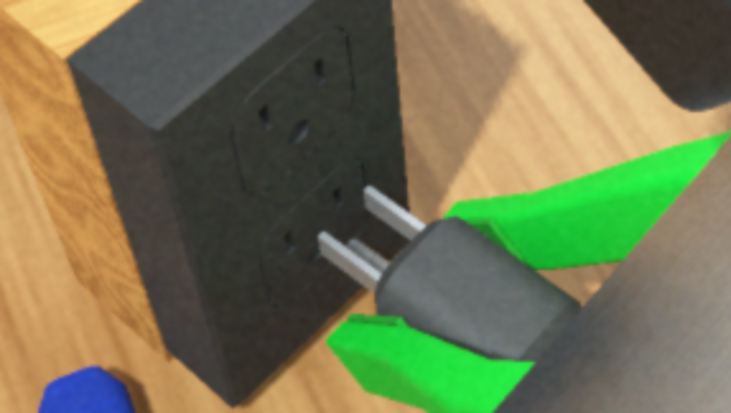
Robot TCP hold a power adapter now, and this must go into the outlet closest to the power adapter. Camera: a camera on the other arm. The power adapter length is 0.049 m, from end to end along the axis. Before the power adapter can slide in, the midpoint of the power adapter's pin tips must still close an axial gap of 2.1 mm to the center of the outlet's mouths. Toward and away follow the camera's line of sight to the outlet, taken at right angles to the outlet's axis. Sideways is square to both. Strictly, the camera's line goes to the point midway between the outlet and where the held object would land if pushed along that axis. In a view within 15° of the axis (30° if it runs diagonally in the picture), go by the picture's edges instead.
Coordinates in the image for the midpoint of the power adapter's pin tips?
(345, 232)
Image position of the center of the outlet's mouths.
(316, 234)
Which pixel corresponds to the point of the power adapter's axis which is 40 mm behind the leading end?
(509, 352)
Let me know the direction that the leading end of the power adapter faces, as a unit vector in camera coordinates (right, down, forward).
[-0.78, -0.49, 0.39]
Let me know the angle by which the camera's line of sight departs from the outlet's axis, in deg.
66 degrees
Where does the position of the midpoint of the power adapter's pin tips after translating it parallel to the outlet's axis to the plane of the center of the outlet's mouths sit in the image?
(337, 226)
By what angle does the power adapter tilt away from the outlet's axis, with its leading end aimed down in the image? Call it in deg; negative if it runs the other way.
2
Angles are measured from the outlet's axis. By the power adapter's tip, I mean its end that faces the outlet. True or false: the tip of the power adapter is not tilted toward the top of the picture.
True
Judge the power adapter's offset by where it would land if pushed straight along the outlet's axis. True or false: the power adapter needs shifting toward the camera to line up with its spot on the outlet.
True
